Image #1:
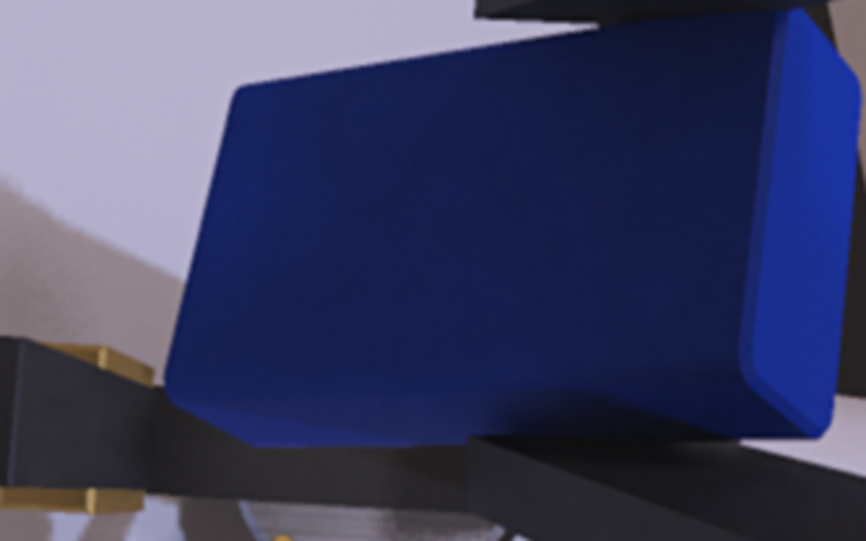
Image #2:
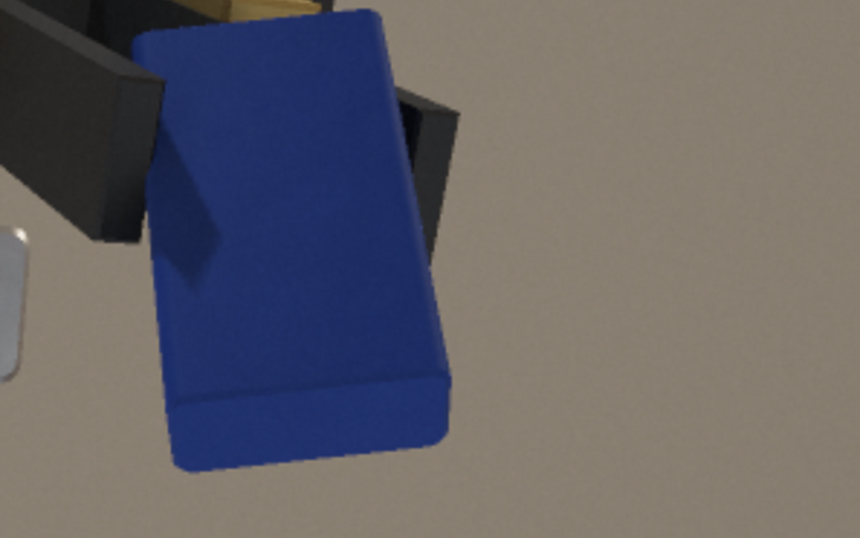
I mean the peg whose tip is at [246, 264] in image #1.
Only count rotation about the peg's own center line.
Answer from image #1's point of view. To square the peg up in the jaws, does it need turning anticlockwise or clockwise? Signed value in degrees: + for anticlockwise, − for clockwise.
24
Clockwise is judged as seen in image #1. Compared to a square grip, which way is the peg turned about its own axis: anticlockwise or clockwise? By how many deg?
Clockwise, 24 degrees
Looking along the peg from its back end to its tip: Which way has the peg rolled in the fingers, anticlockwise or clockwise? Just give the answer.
Clockwise
